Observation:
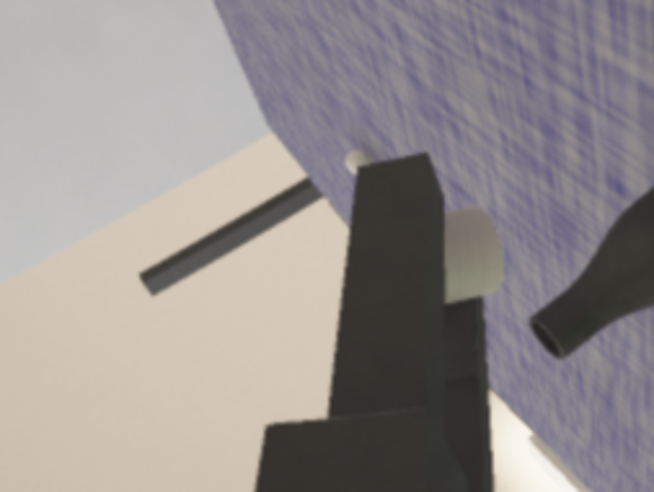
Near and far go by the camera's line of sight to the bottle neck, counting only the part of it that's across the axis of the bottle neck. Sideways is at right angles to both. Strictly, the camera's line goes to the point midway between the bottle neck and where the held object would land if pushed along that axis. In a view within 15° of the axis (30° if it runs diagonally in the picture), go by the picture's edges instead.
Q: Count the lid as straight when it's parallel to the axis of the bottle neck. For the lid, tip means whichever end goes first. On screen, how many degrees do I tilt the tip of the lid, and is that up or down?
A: 20°, up
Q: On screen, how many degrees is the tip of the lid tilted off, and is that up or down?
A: 20°, down
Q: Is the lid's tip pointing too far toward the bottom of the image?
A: Yes
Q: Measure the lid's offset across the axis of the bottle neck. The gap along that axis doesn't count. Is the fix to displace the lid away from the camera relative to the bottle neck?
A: Yes
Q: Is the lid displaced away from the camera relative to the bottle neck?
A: No
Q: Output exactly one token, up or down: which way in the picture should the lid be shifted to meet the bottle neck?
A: down
